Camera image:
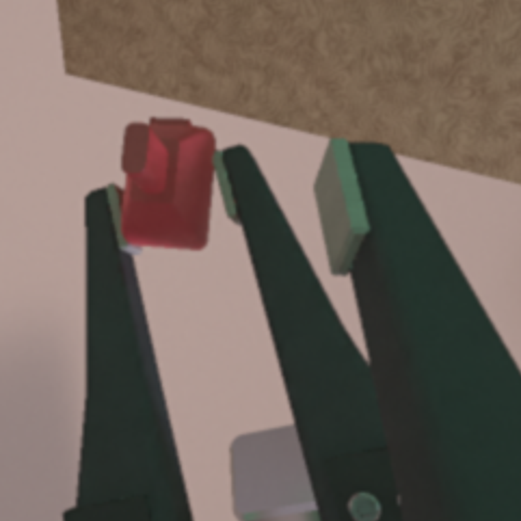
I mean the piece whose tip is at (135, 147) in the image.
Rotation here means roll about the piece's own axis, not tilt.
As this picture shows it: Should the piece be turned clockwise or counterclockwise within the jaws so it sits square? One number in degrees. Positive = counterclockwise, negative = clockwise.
20
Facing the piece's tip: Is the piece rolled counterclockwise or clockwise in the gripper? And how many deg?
Clockwise, 20°
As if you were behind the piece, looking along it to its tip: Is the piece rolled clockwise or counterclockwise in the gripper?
Counterclockwise
